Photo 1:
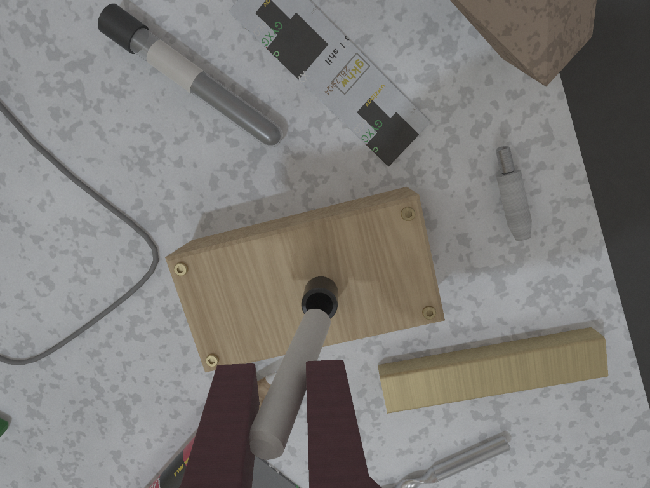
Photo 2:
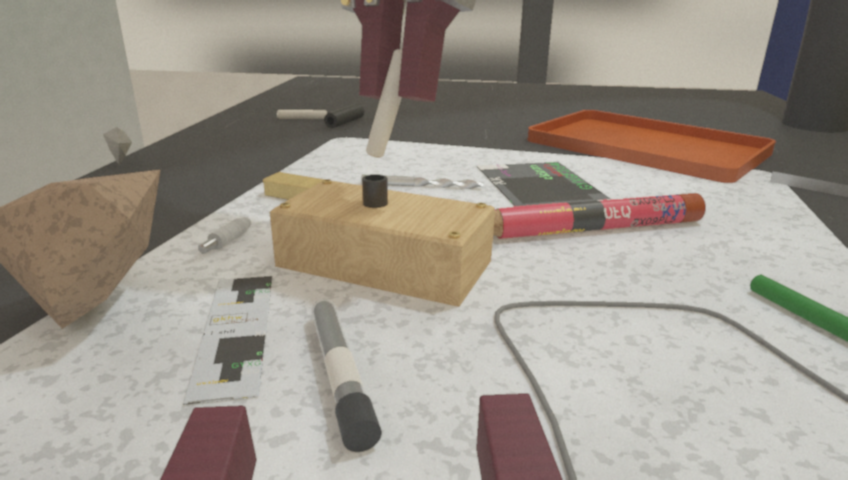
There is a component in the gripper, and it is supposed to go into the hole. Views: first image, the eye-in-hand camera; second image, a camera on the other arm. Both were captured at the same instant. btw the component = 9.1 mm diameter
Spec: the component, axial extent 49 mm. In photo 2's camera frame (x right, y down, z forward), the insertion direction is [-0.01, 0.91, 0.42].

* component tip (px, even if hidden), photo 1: (317, 318)
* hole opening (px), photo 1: (319, 305)
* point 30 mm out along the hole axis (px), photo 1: (313, 345)
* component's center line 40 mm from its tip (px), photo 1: (276, 416)
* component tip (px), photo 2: (373, 155)
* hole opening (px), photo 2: (374, 177)
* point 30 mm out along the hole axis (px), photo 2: (373, 115)
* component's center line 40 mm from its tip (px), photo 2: (398, 72)
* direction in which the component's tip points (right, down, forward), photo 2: [-0.31, 0.89, 0.33]
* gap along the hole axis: 11.0 mm
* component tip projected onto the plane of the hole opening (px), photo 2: (374, 177)
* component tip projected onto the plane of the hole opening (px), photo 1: (319, 305)

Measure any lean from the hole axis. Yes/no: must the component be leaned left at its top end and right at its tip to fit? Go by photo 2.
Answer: yes

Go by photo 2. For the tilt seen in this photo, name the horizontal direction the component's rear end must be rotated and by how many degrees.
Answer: Left, 17.7°

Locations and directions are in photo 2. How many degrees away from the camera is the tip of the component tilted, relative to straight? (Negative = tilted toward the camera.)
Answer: -2.5°

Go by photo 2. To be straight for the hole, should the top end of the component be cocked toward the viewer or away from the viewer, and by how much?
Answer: Toward the viewer, 2.5°

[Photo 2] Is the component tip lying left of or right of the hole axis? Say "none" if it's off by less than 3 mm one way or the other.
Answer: none
